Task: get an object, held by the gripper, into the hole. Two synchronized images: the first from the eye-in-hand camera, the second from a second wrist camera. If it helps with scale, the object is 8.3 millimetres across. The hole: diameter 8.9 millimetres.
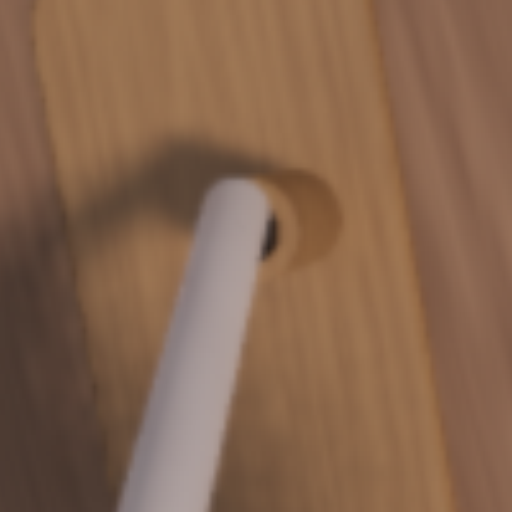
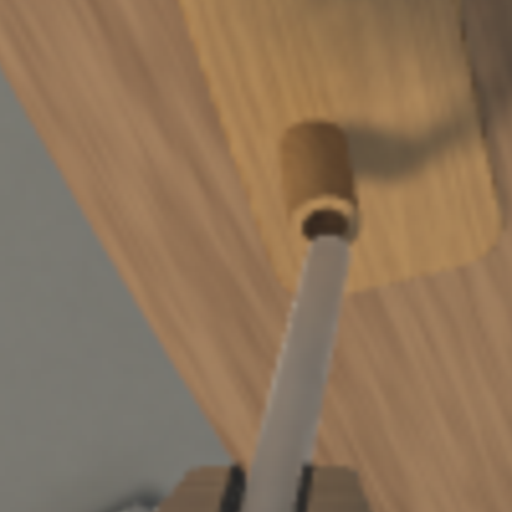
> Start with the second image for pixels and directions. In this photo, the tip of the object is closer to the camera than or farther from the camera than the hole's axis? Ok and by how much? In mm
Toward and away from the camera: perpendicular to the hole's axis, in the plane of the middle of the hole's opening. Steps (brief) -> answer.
The second image: tip at (329,254), hole at (324,226)
The first image: tip at (236,208), hole at (246,231)
Let g be the gap along the axis, d the offset away from the second image's camera, and s the offset to the right in the second image
s ≈ -0.1 mm
In the second image it looks 5.3 mm out along the axis: 0.66 g + 0.75 d = 5.3
In the first image it looks -3.1 mm across the axis (down is positive): -0.98 d - 0.22 s = -3.1
Solving: g = 4.4 mm, d = 3.2 mm
=> 3.2 mm farther

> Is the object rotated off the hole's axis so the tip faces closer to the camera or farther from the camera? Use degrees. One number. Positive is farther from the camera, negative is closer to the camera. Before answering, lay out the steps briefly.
Tip at (329,254)
50 mm back along its center line: (299,383)
If it were straight, that would be at (362,459)
The difference has a component of 69.2 px closer to the camera
At about 4.19 px/mm, that's 69.2 / 4.19 = 16.5 mm
Its back end leans asin(16.5 / 50) = 19° that way, so its tip points farther from the camera
=> 19

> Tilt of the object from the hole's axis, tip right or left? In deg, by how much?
9° right
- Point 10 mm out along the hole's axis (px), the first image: (224,237)
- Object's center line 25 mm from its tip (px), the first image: (216,290)
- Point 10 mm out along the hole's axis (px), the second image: (330,262)
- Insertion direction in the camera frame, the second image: [-0.19, -0.69, 0.70]
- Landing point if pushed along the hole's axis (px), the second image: (326,239)
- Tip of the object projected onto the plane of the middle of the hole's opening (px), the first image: (246,206)

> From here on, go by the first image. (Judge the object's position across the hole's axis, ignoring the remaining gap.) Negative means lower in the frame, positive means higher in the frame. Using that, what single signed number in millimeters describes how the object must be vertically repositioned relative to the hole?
-3.2 mm

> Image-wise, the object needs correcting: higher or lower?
Lower
